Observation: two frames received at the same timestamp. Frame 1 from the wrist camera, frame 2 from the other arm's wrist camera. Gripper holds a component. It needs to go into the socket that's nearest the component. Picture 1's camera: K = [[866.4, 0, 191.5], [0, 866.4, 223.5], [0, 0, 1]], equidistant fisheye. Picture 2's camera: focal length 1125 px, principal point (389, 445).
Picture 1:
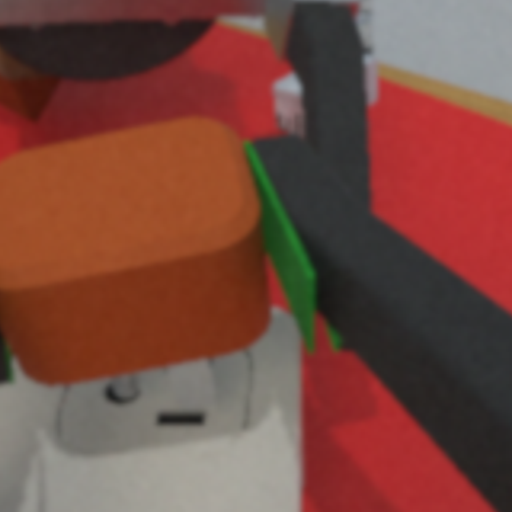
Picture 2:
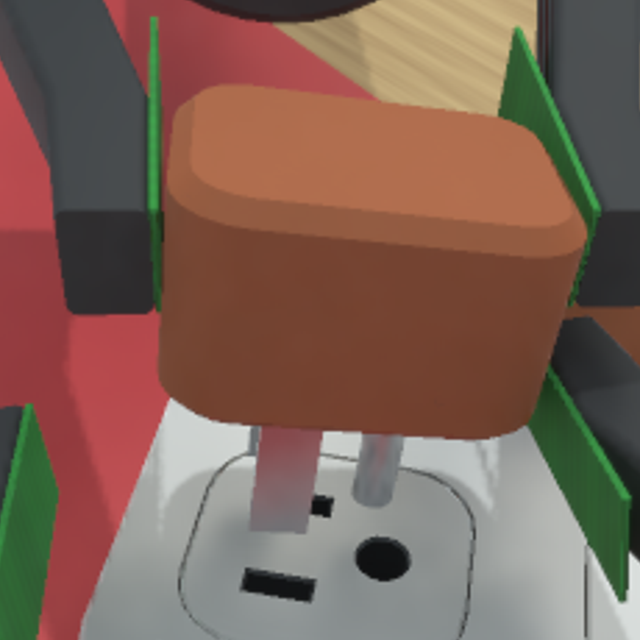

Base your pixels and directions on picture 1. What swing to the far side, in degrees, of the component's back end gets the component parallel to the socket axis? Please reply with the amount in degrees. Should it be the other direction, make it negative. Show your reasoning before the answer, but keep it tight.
Tip at (162, 381)
30 mm back along its center line: (125, 251)
If it were straight, that would be at (137, 234)
The difference has a component of 14.2 px to the near side
At about 4.07 px/mm, that's 14.2 / 4.07 = 3.5 mm
Its back end leans asin(3.5 / 30) = 7° that way, so its tip points to the far side
=> 7
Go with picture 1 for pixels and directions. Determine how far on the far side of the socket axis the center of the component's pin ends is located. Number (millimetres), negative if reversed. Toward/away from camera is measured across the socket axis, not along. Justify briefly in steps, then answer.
Picture 1: tip at (162, 381), socket at (155, 391)
Picture 2: tip at (320, 494), socket at (332, 549)
Let g be the gap along the axis, d the offset away from picture 1's camera, and s the offset to the right in picture 1
s ≈ 1.5 mm
In picture 1 it looks 1.3 mm out along the axis: 0.71 g + 0.71 d - 0.01 s = 1.3
In picture 2 it looks 6.1 mm out along the axis: 0.64 g - 0.76 d - 0.15 s = 6.1
Solving: g = 5.5 mm, d = -3.7 mm
=> -3.7
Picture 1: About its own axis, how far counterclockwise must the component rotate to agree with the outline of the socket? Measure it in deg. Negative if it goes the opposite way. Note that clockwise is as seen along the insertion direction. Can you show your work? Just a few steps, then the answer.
Across its tip, its midline runs from (114, 390) to (211, 372)
Matched to the socket, that would run from (114, 382) to (212, 380)
So it's rolled about 12° counterclockwise
=> -12
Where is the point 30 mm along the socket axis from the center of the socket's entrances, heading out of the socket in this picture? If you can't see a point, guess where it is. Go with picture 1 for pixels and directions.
(130, 251)
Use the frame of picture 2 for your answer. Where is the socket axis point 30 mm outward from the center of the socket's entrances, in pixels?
(357, 353)
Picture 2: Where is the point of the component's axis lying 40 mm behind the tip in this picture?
(375, 170)
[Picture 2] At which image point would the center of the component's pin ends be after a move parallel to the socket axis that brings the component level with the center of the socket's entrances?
(317, 525)
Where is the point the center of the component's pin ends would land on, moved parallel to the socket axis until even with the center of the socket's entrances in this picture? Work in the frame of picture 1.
(167, 404)
